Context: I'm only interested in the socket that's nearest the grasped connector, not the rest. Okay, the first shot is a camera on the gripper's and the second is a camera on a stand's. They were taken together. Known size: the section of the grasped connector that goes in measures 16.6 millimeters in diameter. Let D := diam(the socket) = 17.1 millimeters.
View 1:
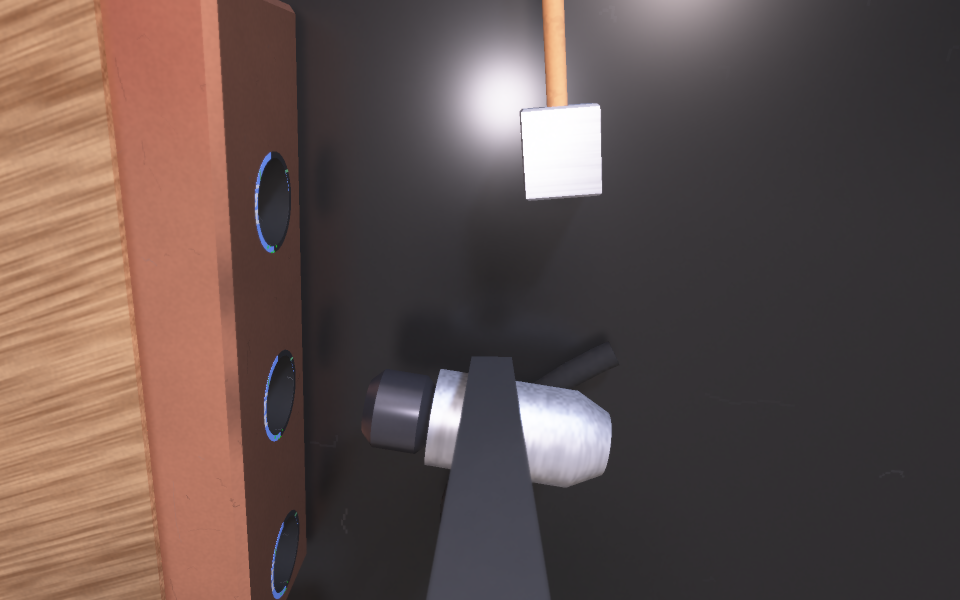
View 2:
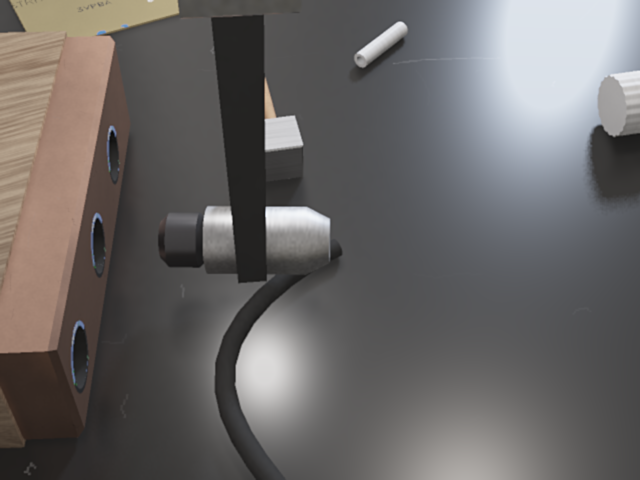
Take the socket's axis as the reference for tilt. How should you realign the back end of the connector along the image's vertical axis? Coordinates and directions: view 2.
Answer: Tilt it up

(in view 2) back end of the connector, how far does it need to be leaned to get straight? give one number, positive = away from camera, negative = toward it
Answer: +4°

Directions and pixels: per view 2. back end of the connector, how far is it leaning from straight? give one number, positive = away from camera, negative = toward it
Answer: -4°

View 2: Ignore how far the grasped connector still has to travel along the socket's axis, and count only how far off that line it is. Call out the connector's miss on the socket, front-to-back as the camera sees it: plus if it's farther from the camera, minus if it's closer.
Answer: -1.1 mm

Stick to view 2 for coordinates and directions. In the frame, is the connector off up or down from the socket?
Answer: up

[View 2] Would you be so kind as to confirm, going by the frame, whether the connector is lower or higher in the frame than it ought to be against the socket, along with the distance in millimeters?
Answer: Higher, 1.0 mm
